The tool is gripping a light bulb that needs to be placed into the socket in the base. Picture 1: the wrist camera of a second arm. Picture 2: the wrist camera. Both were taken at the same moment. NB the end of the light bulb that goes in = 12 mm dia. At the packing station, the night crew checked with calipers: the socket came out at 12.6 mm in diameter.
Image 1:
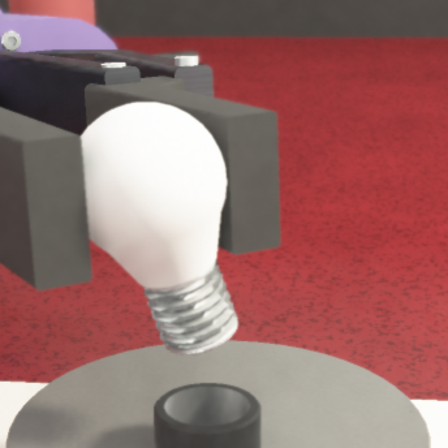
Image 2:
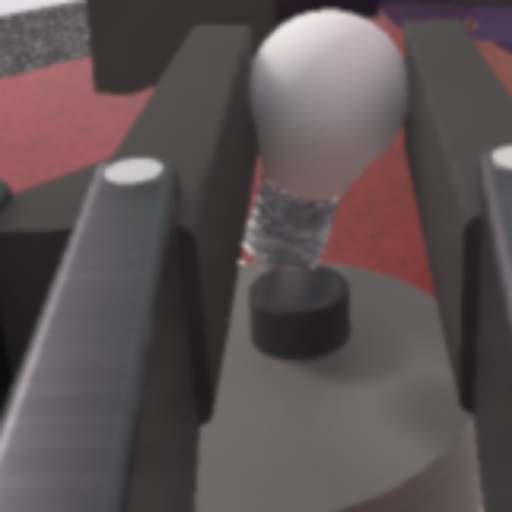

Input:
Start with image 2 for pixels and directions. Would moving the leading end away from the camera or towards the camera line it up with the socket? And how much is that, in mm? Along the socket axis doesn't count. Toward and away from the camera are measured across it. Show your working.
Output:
Image 2: leading end at [281, 251], socket at [298, 286]
Image 1: leading end at [201, 334], socket at [207, 405]
Let g be the gap along the axis, d the offset away from image 2's camera, and s the offset to the right in image 2
s ≈ -2.3 mm
In image 2 it looks 5.1 mm out along the axis: 0.87 g + 0.49 d = 5.1
In image 1 it looks 10.5 mm out along the axis: 0.89 g - 0.4 d - 0.23 s = 10.5
Solving: g = 8.8 mm, d = -5.3 mm
Answer: Away, 5.3 mm

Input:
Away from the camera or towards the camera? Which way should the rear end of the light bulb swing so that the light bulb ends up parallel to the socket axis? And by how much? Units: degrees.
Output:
Away, 2°

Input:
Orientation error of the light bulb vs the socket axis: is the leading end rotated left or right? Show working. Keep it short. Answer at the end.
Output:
Leading end at [281, 251]
30 mm back along its center line: [338, 63]
If it were straight, that would be at [270, 54]
The difference has a component of 66.7 px right
At about 7.33 px/mm, that's 66.7 / 7.33 = 9.1 mm
Its rear end leans asin(9.1 / 30) = 18° that way, so its leading end points left
Answer: Left
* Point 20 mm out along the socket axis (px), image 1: [204, 278]
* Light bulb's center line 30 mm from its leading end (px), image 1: [136, 155]
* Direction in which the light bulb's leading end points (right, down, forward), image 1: [0.31, 0.86, 0.40]
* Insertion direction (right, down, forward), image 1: [0.03, 0.95, 0.31]
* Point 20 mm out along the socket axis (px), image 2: [293, 167]
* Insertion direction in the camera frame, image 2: [0.02, 0.95, 0.32]
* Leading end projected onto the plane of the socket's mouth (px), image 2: [284, 304]
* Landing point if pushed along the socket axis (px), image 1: [202, 387]
